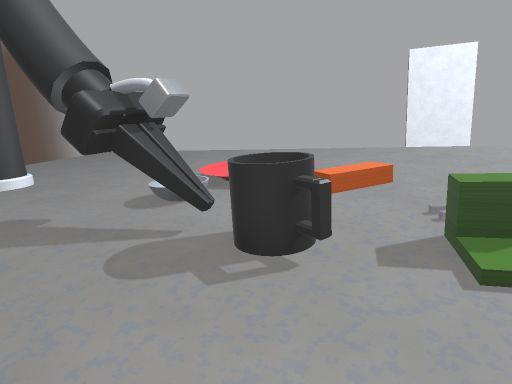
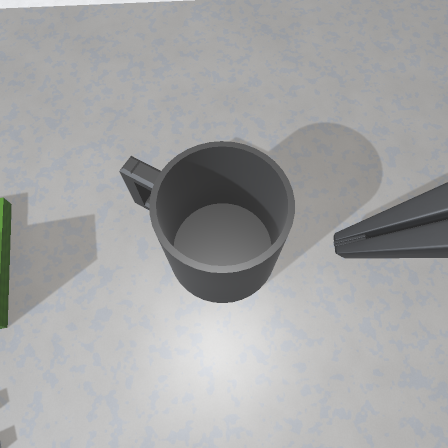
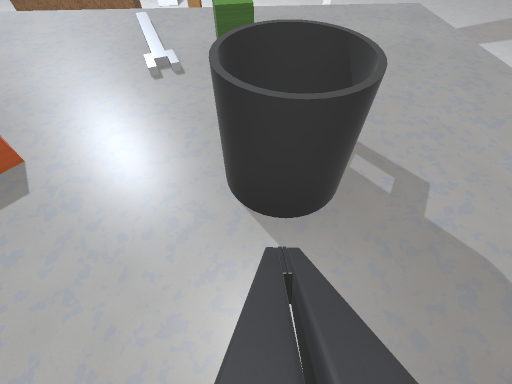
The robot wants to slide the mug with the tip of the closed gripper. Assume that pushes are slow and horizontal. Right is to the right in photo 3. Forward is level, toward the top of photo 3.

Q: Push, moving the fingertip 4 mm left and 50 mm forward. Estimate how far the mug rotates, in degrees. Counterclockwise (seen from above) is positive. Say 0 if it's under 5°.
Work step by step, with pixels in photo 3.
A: The push goes from [281, 259] to [268, 170].
In photo 3, it goes mostly up.
The center of mass is at [290, 126]. Projected to the push's height, it's at [289, 136].
The push's line passes left of the center of mass.
Pushing up, left of the center of mass, turns it clockwise.
Answer: -7

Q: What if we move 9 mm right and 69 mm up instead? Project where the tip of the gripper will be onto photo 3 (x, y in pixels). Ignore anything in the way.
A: [354, 117]
